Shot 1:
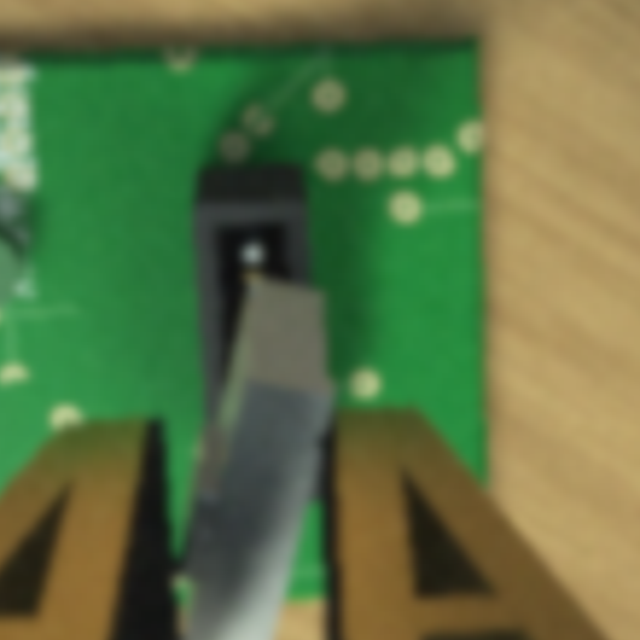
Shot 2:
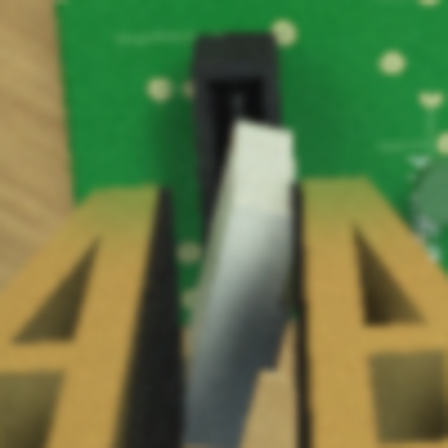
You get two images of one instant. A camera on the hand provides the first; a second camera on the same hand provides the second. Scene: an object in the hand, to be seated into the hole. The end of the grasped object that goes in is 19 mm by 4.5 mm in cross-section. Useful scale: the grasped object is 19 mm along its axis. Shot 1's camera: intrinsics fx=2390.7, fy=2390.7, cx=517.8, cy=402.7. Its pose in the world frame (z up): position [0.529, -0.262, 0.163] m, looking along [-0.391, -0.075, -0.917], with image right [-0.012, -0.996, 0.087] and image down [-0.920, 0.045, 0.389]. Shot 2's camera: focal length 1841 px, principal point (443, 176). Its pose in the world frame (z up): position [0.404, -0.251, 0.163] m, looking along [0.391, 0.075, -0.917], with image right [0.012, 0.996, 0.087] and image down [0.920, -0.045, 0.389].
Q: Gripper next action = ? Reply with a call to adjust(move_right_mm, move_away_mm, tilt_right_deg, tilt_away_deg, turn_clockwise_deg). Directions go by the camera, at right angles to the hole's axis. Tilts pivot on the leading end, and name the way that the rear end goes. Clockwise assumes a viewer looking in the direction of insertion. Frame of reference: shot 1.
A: adjust(0.0, 0.0, 0, 0, -16)
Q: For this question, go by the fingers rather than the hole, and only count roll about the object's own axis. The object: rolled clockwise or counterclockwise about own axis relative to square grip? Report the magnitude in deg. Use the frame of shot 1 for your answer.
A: 16° clockwise
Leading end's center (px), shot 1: (255, 419)
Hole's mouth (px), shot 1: (257, 358)
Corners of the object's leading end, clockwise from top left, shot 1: (252, 275), (323, 290), (257, 555), (189, 542)
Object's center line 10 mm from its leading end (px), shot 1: (252, 484)
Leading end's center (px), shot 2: (239, 229)
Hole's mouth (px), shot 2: (241, 180)
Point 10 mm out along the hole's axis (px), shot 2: (239, 226)
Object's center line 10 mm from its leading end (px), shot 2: (237, 281)
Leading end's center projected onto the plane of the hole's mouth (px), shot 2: (241, 180)
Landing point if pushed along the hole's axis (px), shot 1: (257, 358)
